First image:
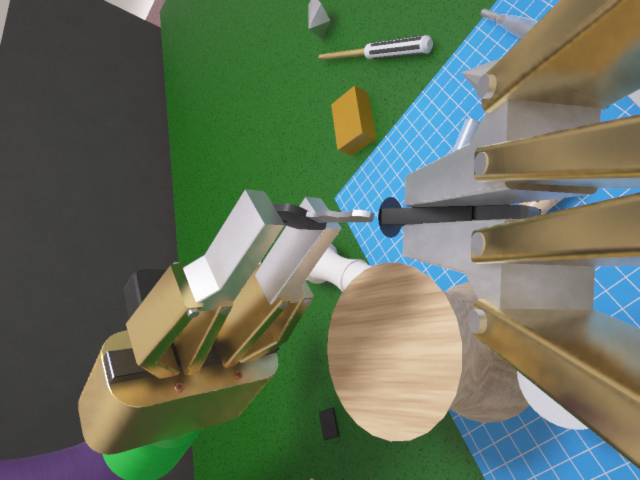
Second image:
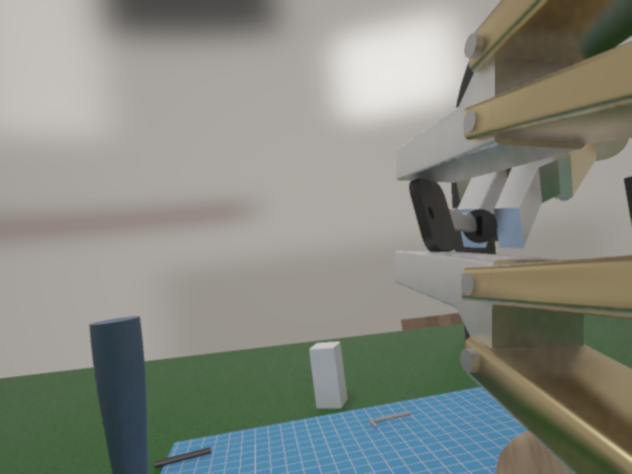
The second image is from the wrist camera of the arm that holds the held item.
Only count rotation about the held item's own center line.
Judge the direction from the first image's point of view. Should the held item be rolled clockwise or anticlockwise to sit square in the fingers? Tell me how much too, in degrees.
Anticlockwise, 17 degrees

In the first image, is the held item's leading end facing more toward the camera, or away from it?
Toward
